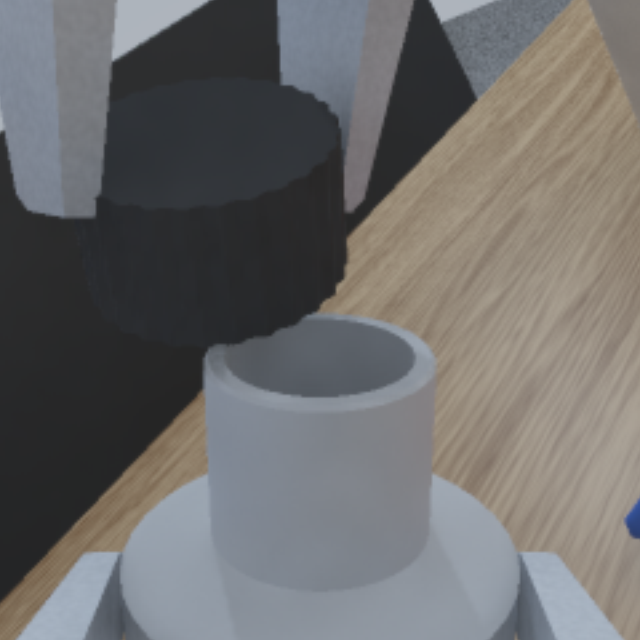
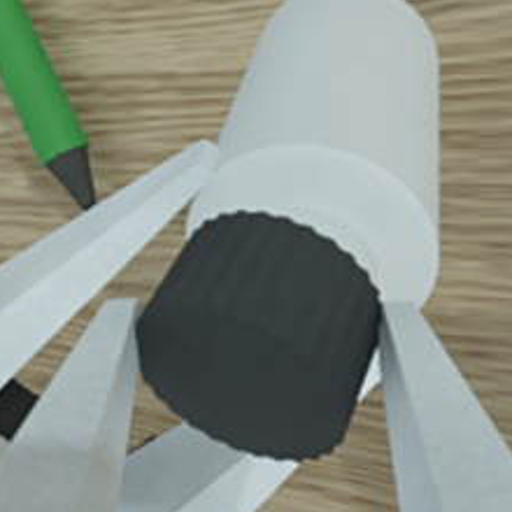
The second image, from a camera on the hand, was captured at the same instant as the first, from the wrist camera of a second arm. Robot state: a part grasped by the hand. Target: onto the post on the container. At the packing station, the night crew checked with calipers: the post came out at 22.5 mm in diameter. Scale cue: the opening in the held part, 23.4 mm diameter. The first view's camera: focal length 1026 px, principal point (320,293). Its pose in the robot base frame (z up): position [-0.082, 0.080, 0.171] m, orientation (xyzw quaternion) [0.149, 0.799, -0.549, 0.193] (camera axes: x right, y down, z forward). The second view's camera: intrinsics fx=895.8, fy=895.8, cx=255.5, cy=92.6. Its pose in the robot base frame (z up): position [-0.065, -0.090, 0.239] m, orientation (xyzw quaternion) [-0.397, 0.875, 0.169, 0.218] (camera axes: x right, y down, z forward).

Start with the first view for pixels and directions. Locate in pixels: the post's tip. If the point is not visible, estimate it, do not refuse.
(319,354)
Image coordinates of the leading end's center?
(219,266)
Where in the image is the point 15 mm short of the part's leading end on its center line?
(201,139)
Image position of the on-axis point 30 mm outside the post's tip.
(319,37)
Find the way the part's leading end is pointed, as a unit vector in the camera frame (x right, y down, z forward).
[0.06, 0.81, 0.59]
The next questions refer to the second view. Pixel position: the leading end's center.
(282,289)
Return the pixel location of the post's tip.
(289,353)
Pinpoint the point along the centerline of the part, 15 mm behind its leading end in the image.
(235,385)
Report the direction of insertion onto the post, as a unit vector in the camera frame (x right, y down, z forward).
[0.18, -0.47, 0.86]
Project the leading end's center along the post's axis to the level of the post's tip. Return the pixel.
(288,264)
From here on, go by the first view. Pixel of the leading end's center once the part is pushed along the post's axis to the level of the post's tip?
(220,310)
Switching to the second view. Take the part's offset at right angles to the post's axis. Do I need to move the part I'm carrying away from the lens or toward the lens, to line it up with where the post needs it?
I need to move it away from the lens.
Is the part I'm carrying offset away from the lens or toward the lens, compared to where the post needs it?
It's offset toward the lens.
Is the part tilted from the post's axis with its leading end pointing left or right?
Right
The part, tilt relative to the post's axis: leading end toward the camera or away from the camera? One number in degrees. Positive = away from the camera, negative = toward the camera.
-11
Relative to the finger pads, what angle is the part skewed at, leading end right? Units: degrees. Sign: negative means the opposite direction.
+22
